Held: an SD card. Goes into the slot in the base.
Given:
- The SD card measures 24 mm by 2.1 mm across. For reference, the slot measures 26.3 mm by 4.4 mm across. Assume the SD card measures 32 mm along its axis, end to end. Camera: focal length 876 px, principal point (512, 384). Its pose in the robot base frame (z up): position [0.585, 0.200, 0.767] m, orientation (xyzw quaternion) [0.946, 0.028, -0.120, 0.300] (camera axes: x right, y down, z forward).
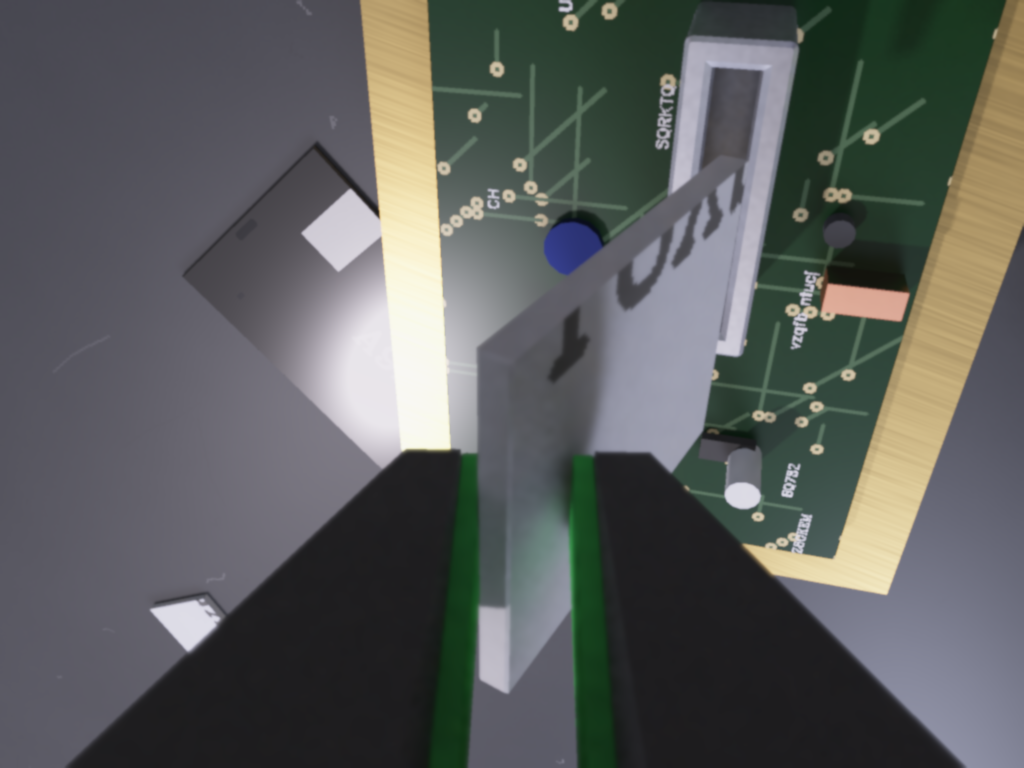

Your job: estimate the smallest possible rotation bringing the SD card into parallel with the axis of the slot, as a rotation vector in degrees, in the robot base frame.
[2, 18, 0]
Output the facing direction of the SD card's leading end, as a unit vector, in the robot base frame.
[0.30, -0.03, -0.95]
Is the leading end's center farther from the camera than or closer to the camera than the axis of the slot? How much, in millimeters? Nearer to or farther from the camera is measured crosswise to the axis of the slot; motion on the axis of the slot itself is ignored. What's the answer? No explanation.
0.6 mm farther
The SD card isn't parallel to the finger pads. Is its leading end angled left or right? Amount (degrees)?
30° right
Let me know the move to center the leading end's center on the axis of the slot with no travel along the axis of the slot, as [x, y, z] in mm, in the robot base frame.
[-0.7, 0.6, 0.0]
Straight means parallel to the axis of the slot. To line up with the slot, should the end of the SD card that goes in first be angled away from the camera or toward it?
toward
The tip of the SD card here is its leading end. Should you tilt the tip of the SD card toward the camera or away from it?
toward
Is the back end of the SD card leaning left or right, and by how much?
Left, 18°
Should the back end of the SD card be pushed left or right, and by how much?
Right, 18°
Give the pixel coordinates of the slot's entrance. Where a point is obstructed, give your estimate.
(716, 213)
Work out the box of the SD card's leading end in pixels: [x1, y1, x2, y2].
[681, 154, 749, 429]
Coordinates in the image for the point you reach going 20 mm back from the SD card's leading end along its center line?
(595, 431)
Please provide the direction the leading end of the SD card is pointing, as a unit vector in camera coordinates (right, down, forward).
[0.53, -0.47, 0.71]
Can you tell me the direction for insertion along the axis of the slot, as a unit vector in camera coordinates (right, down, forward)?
[0.24, -0.56, 0.79]
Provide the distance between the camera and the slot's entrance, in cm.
8.6 cm
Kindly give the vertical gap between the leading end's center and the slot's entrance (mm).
16.1
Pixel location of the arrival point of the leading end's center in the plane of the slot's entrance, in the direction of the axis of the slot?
(722, 220)
